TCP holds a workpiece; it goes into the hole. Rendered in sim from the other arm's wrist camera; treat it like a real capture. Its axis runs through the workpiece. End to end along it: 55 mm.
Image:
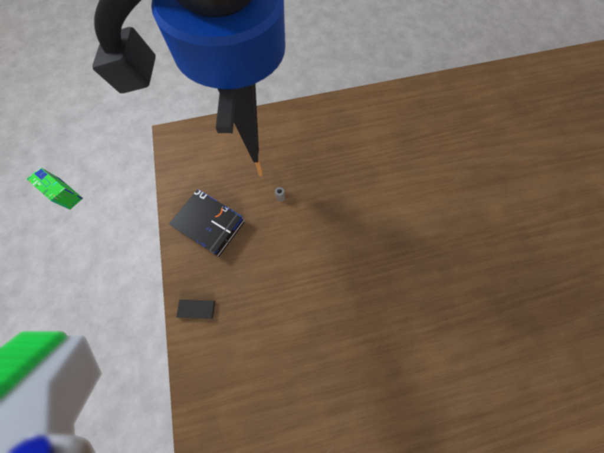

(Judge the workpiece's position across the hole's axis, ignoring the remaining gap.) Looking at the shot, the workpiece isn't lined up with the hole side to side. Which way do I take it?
Right
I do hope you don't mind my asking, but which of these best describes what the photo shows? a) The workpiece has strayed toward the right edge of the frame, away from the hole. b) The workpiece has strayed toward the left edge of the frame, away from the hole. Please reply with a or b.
b
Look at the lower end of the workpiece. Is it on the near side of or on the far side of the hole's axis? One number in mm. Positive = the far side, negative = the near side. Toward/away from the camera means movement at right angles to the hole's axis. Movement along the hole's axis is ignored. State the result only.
+25.0
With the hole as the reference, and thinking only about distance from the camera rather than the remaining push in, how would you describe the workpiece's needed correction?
Closer to the camera
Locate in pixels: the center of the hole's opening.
[279, 191]
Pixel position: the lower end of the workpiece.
[260, 174]
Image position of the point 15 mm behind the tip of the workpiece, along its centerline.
[258, 168]
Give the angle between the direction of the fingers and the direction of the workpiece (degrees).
3.3
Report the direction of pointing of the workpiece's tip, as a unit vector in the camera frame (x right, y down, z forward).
[0.00, 0.37, 0.93]
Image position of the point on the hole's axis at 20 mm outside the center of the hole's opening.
[278, 183]
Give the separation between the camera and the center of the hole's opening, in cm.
34.7 cm
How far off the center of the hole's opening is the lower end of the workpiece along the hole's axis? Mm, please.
Hard to tell from this far: roughly 0 to 22 mm. A closer look would settle it.
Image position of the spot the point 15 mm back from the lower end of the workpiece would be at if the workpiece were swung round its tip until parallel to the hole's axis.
[258, 168]
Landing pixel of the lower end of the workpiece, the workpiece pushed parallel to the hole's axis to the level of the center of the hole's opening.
[261, 178]
